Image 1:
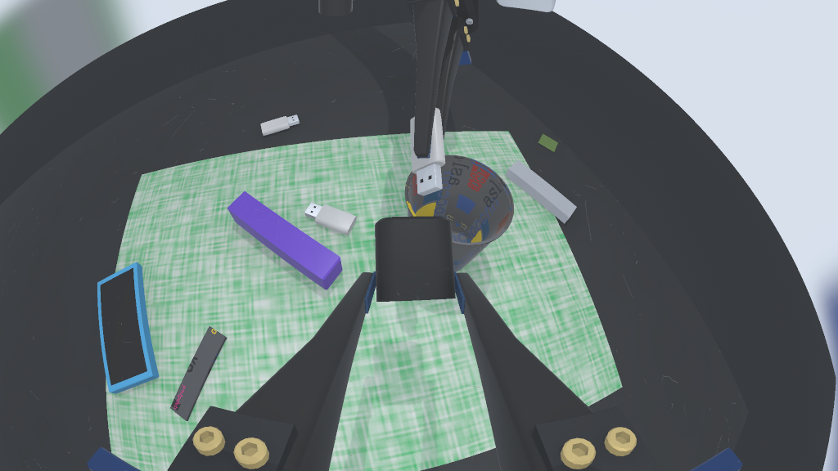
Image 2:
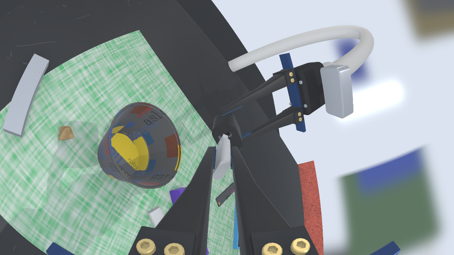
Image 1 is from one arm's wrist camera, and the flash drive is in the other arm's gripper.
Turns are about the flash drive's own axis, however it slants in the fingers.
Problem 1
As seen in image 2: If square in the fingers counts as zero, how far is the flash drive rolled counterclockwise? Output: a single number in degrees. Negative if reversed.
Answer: -25.7
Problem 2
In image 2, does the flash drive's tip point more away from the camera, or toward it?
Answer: away
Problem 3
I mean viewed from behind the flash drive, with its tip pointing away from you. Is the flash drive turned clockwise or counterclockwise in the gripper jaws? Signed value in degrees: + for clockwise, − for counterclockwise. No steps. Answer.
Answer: 25.7
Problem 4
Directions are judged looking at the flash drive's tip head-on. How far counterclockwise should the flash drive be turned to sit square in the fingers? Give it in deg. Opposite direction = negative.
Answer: -25.7
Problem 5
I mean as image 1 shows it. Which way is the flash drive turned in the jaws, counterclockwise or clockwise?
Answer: counterclockwise
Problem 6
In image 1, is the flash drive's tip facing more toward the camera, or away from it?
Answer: toward
